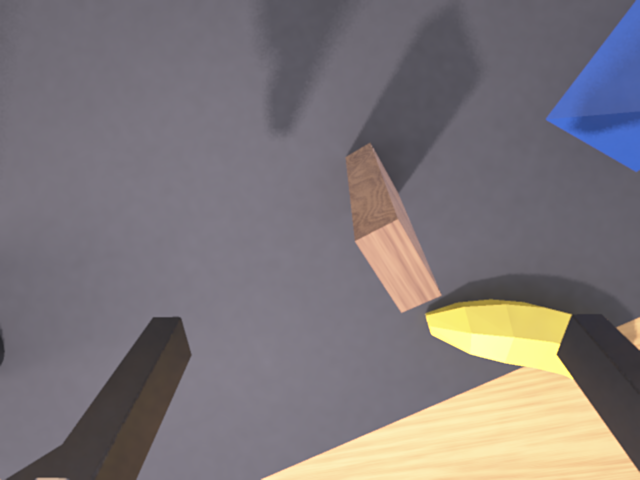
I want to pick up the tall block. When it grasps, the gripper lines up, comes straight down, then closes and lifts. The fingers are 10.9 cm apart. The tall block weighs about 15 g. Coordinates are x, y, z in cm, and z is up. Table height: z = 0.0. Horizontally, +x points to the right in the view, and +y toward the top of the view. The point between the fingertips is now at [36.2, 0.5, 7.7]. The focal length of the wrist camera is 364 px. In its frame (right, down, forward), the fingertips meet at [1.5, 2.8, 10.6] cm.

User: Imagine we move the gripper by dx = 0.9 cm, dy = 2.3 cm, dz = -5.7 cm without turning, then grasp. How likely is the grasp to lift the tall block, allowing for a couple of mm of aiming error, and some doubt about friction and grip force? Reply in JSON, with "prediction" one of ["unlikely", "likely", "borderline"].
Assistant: {"prediction": "likely"}

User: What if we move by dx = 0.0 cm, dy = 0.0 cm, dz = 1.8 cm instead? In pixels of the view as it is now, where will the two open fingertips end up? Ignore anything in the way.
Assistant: [161, 388] and [605, 389]

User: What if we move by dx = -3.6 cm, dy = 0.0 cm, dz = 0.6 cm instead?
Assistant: [54, 349] and [440, 348]
